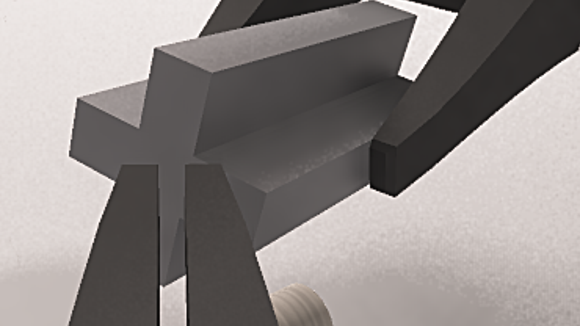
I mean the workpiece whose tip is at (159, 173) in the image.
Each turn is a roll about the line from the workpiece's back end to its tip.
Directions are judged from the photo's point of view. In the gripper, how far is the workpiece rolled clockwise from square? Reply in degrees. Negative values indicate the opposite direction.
4
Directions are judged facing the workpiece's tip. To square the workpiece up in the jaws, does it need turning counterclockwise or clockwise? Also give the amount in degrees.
Counterclockwise, 4°
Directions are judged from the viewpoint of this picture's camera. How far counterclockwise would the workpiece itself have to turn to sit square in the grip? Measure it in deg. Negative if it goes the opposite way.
4
